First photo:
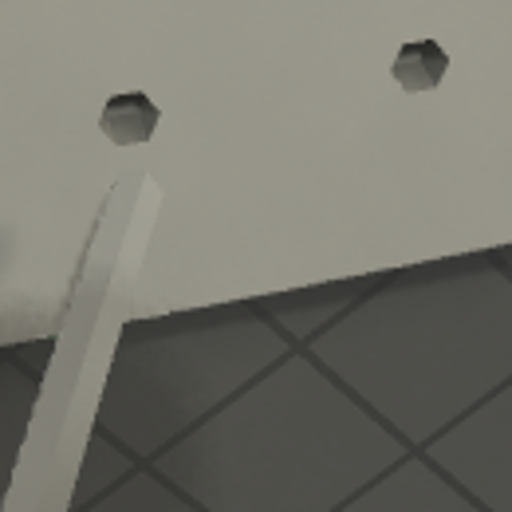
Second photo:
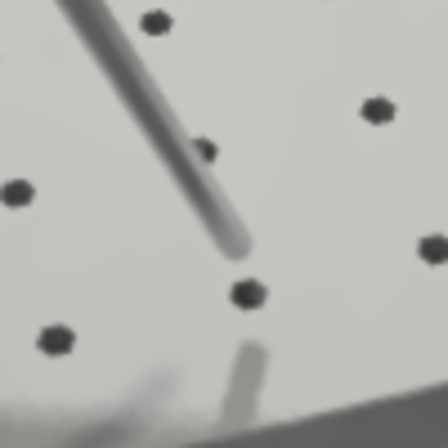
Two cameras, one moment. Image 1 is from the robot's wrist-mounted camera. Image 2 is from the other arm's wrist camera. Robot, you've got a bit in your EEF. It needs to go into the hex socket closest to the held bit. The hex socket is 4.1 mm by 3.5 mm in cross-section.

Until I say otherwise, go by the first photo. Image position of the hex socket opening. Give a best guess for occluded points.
(129, 118)
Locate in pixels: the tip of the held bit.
(136, 191)
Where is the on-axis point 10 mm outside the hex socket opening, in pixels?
(155, 198)
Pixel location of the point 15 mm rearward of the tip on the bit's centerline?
(91, 327)
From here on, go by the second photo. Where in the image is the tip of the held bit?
(238, 249)
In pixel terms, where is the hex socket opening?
(248, 294)
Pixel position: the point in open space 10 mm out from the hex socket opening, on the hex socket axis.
(246, 231)
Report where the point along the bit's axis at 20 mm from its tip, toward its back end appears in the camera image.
(156, 121)
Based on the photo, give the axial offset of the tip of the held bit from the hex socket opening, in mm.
8.2
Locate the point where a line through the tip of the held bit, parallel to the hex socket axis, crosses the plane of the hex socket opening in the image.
(240, 299)
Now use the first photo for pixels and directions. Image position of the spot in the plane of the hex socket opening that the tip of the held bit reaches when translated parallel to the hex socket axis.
(116, 126)
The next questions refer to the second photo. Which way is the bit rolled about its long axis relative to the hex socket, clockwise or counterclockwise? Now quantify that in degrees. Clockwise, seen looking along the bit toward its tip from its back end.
0 degrees
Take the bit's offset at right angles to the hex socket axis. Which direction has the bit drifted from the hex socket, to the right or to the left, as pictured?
It has drifted to the left.
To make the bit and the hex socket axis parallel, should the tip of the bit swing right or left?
Left
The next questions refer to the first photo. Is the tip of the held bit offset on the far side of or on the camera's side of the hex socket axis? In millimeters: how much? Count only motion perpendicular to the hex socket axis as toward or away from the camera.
0.3 mm to the far side
